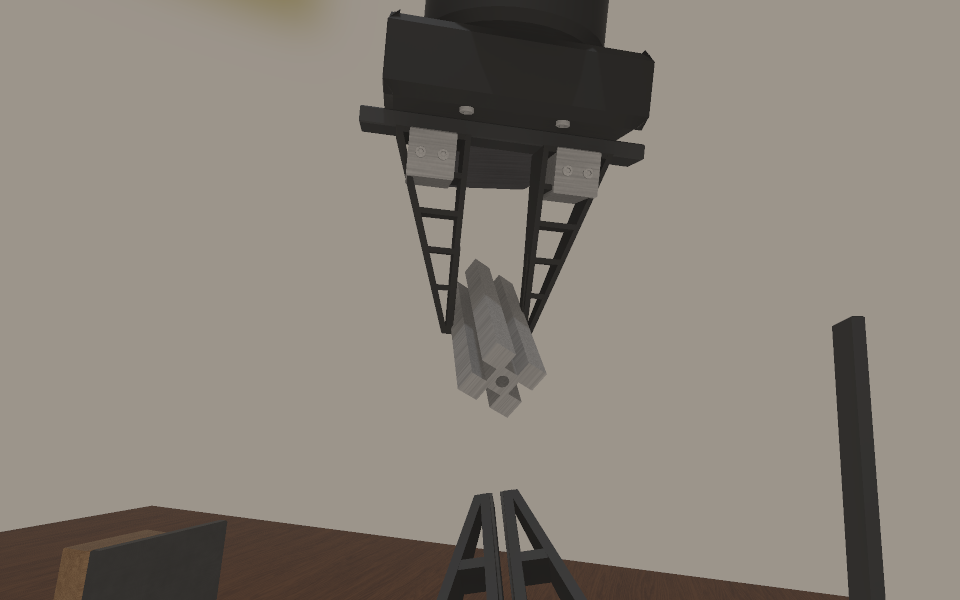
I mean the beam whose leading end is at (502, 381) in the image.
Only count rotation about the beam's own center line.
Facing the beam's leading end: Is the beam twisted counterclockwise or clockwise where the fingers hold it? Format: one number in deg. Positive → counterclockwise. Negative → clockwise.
-29
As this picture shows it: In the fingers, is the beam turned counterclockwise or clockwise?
Clockwise
